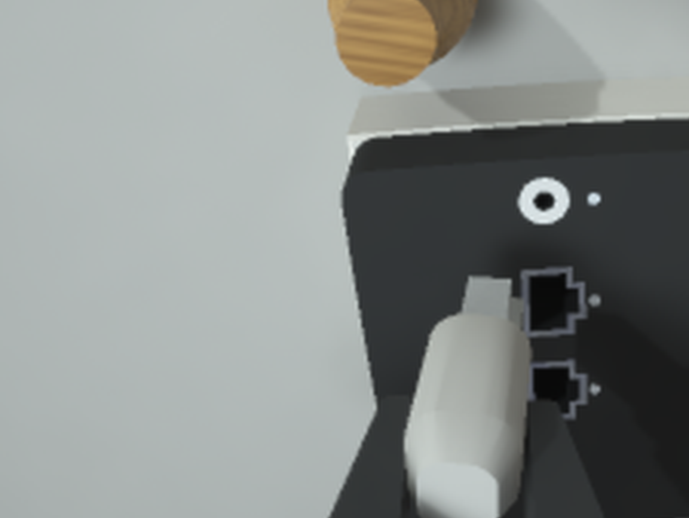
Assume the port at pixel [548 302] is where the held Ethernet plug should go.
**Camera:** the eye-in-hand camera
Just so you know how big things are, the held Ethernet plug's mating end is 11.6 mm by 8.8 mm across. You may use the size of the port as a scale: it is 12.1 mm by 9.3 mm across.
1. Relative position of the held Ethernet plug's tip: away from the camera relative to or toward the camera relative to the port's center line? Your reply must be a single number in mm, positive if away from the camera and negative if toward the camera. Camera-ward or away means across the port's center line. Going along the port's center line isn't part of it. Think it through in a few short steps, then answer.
Tip at (489, 308), port at (548, 302)
Gap along the axis ≈ 16.7 mm
Pushed straight in, it lands at (487, 258)
Its miss has a component of 50.8 px toward the camera
Scale that way ≈ 4.82 px/mm
Offset = 50.8 / 4.82 = 10.5 mm
=> -10.5
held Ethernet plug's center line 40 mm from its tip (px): (459, 484)
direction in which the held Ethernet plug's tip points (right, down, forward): [0.06, -0.52, 0.85]
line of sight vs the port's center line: 32°
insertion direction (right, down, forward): [-0.05, -0.51, 0.86]
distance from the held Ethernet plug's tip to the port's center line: 14.6 mm
